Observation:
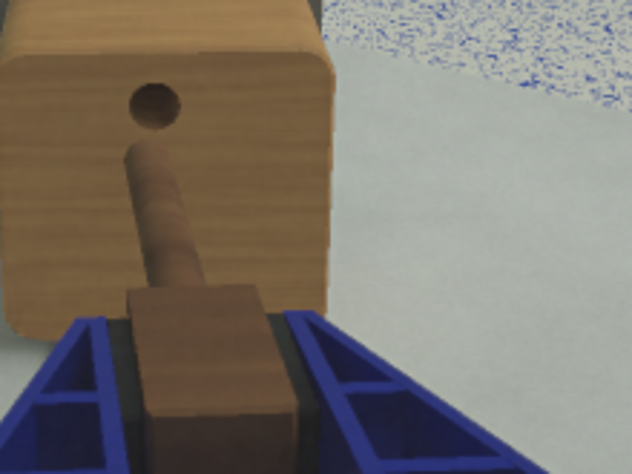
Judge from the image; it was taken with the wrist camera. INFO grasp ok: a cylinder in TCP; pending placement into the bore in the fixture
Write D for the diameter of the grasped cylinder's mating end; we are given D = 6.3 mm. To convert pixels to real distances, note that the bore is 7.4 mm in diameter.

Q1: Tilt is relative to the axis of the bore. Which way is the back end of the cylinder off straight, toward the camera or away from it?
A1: Toward the camera, by 4°.

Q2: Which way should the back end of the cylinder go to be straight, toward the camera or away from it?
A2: Away from the camera, by 4°.

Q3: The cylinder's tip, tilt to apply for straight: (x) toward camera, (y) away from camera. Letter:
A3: x

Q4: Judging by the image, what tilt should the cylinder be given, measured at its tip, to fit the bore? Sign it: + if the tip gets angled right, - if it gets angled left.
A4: 4°

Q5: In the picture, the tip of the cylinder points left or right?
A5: left

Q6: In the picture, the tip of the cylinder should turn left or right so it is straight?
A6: right

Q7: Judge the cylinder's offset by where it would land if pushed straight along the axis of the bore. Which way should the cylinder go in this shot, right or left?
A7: It should go right.

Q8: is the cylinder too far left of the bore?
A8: yes

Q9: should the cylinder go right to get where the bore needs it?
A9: yes

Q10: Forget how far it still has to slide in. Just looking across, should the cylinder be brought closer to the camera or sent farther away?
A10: closer

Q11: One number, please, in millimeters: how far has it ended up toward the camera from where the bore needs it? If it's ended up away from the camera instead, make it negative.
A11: -2.9 mm
